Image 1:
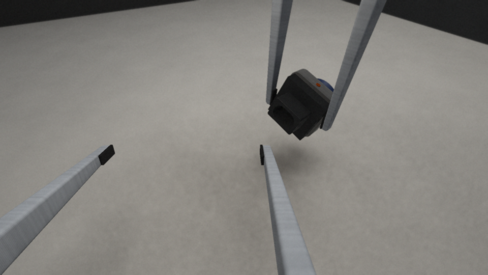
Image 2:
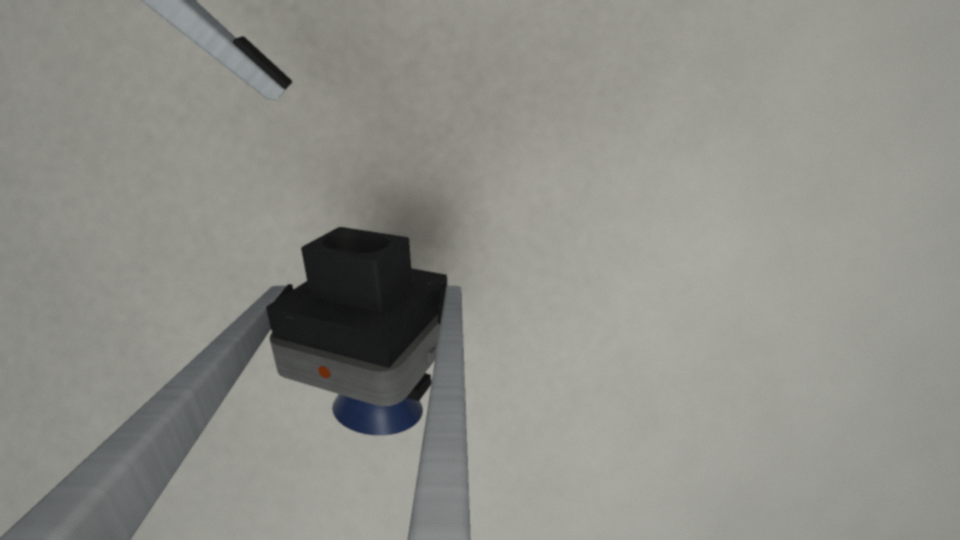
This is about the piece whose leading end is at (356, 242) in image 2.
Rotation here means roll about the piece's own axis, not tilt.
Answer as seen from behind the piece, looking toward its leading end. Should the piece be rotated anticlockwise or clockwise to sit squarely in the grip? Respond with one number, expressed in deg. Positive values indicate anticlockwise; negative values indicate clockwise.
-21.3

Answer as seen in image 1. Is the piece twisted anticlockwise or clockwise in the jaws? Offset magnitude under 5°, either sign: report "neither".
clockwise

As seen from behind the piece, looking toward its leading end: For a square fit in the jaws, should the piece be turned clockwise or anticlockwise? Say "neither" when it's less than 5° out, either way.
clockwise

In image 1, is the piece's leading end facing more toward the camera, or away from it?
toward
